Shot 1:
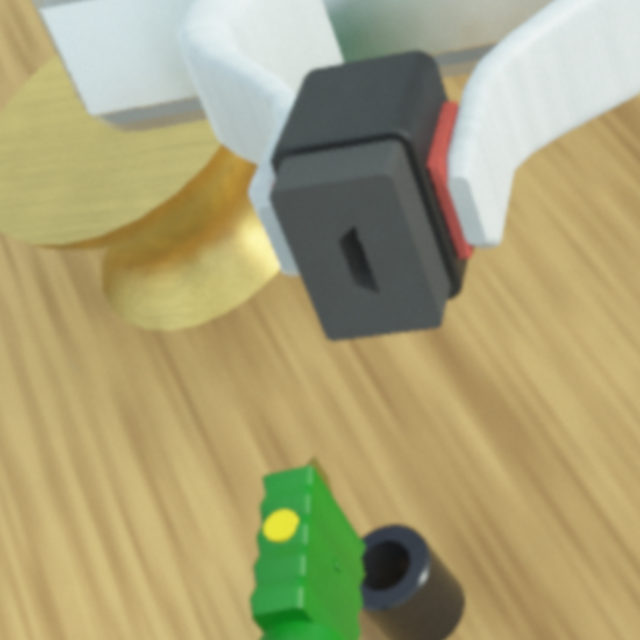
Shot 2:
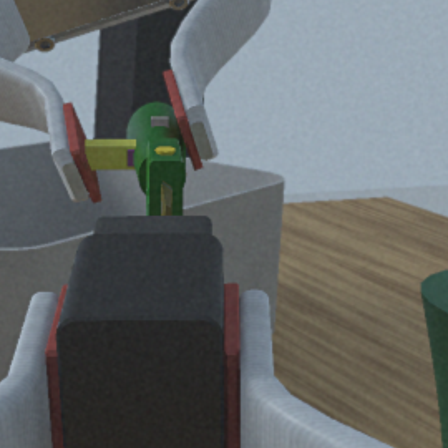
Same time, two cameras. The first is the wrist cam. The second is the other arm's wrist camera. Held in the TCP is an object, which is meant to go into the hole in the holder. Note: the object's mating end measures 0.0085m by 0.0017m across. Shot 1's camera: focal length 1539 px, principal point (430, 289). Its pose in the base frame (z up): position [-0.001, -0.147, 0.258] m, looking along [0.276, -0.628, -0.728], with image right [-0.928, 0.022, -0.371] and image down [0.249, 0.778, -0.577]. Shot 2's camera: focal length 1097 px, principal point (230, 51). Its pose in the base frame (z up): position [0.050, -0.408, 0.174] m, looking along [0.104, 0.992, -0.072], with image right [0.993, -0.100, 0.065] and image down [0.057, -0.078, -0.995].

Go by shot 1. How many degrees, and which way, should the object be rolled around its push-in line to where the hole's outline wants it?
3° clockwise.
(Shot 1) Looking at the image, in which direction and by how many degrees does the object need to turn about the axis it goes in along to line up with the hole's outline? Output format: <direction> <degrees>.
clockwise 3
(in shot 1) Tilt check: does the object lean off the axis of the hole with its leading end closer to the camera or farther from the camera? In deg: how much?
closer, 5°
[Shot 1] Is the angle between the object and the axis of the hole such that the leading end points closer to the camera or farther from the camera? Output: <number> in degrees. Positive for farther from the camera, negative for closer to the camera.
-5
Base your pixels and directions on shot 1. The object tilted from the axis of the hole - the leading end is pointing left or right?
left
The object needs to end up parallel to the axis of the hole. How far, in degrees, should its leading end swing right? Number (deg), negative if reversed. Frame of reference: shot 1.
+9
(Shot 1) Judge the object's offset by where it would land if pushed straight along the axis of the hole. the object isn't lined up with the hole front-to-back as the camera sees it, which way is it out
back, away from the camera
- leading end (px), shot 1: (318, 466)
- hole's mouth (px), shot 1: (357, 261)
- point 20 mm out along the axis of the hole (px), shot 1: (323, 372)
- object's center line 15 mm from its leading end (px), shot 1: (309, 588)
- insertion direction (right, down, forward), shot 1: [0.15, -0.62, 0.77]
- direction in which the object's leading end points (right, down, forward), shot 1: [0.01, -0.71, 0.70]
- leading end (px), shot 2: (167, 216)
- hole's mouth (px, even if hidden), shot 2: (156, 292)
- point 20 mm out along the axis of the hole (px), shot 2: (164, 220)
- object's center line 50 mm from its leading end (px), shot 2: (156, 136)
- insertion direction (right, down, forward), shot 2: [0.00, 0.33, -0.94]
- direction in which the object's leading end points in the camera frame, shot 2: [0.10, 0.18, -0.98]
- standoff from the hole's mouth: 30 mm
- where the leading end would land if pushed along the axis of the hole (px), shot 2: (156, 320)
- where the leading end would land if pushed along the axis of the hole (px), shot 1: (369, 291)
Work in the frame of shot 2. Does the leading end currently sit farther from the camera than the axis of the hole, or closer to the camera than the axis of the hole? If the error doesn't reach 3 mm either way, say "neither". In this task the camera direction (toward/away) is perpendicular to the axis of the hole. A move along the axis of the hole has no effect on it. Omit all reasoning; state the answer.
farther
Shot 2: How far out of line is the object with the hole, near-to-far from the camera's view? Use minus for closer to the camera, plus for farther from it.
+4 mm
